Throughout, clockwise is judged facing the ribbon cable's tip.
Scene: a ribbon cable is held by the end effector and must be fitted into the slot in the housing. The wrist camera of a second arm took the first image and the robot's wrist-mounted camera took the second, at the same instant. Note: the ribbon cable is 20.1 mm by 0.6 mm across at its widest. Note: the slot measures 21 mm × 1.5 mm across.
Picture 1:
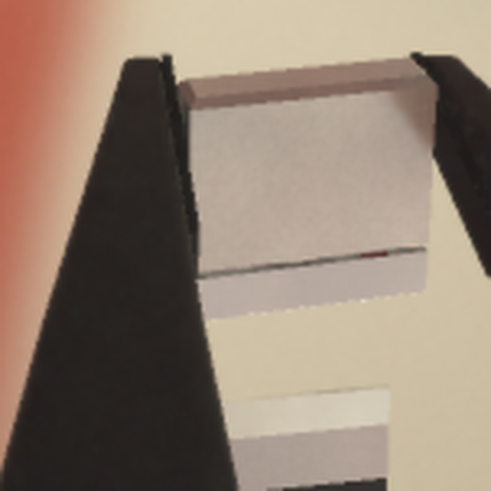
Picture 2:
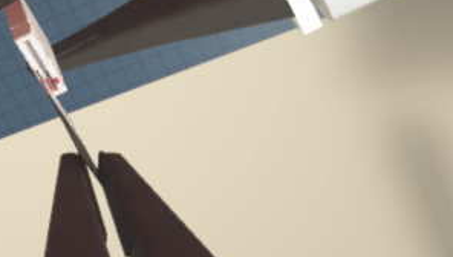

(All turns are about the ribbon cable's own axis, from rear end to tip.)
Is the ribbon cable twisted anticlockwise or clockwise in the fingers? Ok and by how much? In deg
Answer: Clockwise, 30°
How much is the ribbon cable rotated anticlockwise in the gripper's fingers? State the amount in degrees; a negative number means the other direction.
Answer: -30
